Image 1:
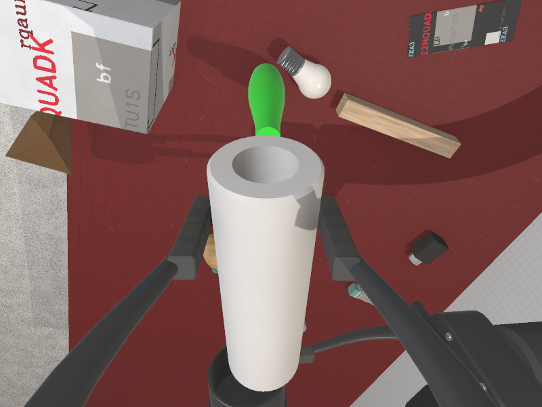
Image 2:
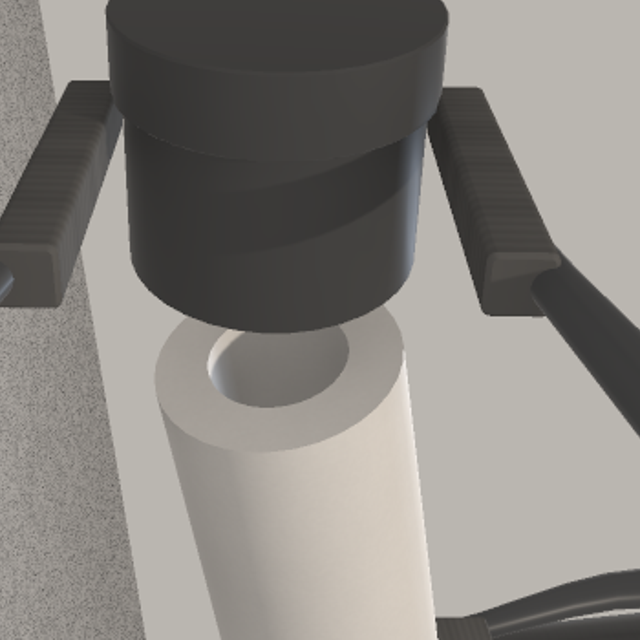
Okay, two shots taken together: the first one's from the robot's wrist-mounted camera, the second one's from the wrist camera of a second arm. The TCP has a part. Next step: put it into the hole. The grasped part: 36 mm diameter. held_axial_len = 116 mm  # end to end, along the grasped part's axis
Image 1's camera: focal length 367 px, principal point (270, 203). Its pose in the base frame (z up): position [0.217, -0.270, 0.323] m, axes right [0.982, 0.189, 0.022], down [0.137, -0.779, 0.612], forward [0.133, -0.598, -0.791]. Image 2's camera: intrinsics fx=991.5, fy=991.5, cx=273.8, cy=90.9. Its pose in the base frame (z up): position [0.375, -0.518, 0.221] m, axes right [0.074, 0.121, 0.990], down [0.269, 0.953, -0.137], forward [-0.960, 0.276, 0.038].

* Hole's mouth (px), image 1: (246, 371)
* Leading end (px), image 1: (263, 354)
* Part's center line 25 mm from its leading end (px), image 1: (264, 328)
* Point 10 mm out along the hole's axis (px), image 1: (246, 358)
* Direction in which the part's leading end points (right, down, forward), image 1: [-0.02, 0.77, 0.64]
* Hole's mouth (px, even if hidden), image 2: (272, 243)
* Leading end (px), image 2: (278, 355)
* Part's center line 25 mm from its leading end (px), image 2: (301, 479)
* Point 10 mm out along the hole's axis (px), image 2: (271, 299)
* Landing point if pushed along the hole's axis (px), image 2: (280, 280)
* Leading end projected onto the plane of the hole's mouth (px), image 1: (263, 371)
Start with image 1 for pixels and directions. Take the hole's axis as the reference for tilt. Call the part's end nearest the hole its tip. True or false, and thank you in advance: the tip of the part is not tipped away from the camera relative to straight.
False
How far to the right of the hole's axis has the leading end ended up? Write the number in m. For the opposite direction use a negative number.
0.009
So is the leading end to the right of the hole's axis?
Yes
